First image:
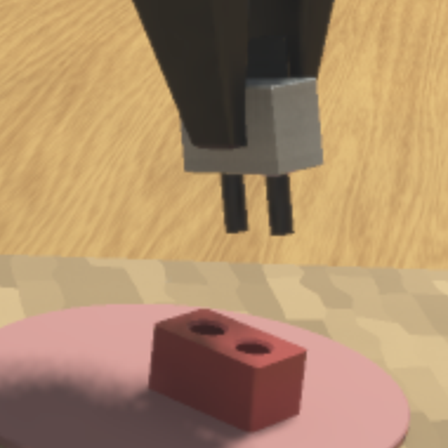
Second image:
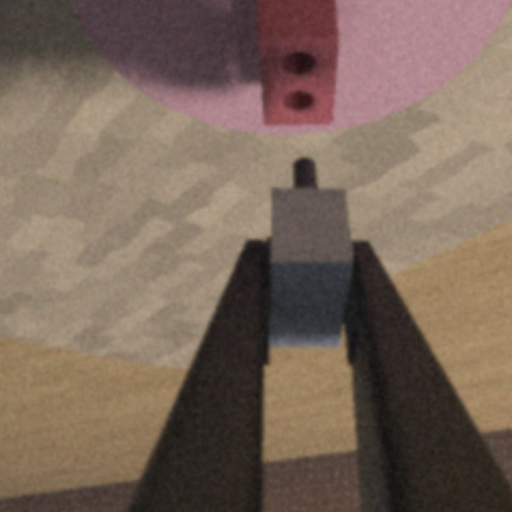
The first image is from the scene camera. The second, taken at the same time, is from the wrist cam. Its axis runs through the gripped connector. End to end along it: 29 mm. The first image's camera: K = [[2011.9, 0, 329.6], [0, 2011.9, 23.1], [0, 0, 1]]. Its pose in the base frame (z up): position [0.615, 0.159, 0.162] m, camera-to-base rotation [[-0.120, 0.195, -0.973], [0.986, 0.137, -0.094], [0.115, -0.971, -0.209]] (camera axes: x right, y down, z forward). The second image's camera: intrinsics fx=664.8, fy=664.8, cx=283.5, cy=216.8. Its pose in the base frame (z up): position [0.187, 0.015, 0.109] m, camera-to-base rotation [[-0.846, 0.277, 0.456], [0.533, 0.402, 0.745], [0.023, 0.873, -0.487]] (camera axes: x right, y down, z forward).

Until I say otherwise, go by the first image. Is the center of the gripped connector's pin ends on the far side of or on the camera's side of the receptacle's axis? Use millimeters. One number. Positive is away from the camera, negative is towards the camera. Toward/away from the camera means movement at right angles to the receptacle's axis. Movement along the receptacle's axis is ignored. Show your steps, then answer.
The first image: tip at [259, 232], receptacle at [230, 336]
The second image: tip at [302, 188], receptacle at [298, 85]
Let g be the gap along the axis, d the offset away from the first image's camera, and s the offset to the right in the first image
s ≈ 3.4 mm
In the first image it looks 20.6 mm out along the axis: 0.93 g + 0.36 d = 20.6
In the second image it looks 0.0 mm across the axis (right is positive): 0.8 d + 0.6 s = 0.0
Solving: g = 23.1 mm, d = -2.6 mm
So: -2.6
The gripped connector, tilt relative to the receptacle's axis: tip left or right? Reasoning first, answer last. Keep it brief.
Tip at [259, 232]
20 mm back along its center line: [250, 130]
If it were straight, that would be at [270, 133]
The difference has a component of 20.4 px left
At about 5.16 px/mm, that's 20.4 / 5.16 = 4.0 mm
Its rear end leans asin(4.0 / 20) = 12° that way, so its tip points right
So: Right
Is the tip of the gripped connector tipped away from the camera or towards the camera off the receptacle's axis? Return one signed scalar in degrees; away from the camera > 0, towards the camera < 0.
-9
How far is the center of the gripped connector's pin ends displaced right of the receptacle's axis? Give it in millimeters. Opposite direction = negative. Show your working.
Tip at [259, 232], receptacle at [230, 336]
Gap along the axis ≈ 23.1 mm
Pushed straight in, it lands at [246, 343]
Its miss has a component of 17.0 px right
Scale that way ≈ 5.05 px/mm
Offset = 17.0 / 5.05 = 3.4 mm
So: 3.4
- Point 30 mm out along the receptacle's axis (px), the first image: [246, 192]
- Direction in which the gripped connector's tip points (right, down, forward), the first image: [0.09, 0.99, 0.06]
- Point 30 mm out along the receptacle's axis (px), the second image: [303, 207]
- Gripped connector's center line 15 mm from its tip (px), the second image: [305, 244]
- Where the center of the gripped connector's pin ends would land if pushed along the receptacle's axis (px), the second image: [299, 98]
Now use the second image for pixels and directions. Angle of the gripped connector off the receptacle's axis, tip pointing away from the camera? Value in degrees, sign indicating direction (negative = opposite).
14
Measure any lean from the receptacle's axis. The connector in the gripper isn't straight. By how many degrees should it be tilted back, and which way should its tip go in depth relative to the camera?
14°, tip toward the camera
